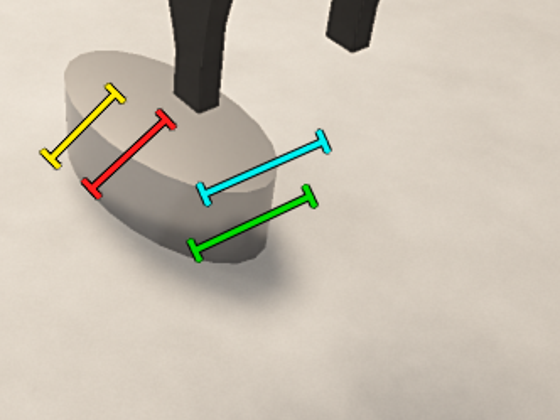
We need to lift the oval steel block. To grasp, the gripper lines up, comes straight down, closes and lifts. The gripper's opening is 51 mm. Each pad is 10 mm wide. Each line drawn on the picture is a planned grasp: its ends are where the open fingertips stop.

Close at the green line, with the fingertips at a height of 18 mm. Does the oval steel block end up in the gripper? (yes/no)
no
